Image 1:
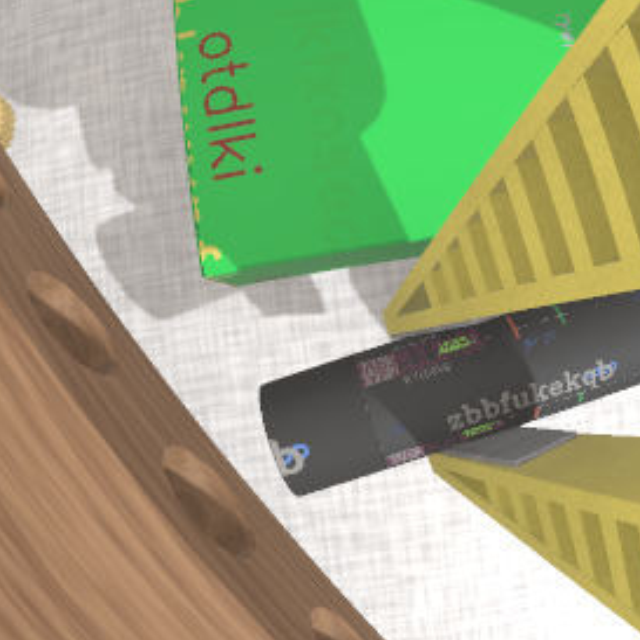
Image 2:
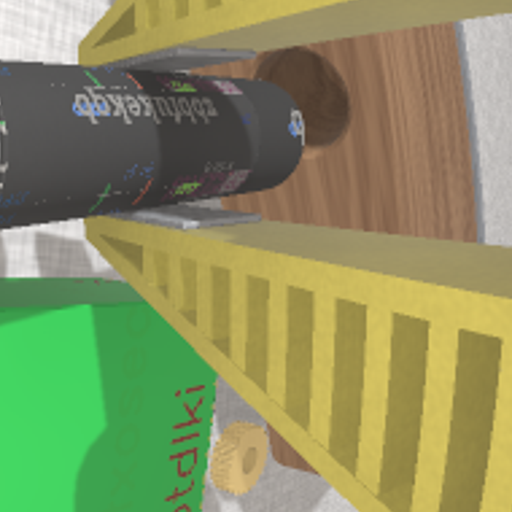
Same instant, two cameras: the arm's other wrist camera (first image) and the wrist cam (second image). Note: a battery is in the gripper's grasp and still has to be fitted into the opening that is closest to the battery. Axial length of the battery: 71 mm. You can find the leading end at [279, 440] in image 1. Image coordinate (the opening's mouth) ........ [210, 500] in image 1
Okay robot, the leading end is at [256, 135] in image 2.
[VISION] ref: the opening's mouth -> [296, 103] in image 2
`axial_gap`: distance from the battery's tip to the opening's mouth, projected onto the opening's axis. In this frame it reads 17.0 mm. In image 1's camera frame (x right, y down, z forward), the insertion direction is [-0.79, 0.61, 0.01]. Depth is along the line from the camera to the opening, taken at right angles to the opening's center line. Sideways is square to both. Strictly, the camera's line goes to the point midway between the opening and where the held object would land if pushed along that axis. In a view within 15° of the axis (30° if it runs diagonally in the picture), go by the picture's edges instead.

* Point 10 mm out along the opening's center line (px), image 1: [251, 468]
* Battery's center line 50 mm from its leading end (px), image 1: [547, 354]
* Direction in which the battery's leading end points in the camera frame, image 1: [-0.95, 0.31, -0.02]
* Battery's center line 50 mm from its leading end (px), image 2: [68, 142]
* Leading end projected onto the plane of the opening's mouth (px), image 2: [295, 106]
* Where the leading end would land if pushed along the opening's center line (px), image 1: [208, 496]

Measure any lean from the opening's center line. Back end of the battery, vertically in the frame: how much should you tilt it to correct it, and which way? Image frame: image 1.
20°, up

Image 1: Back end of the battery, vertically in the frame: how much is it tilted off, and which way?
20°, down

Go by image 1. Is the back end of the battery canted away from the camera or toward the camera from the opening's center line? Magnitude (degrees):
Away, 1°

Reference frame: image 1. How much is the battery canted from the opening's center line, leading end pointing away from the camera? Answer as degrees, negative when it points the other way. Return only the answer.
-1

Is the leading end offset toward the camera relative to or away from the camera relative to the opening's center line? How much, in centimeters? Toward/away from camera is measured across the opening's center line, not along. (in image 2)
Away, 0.07 cm
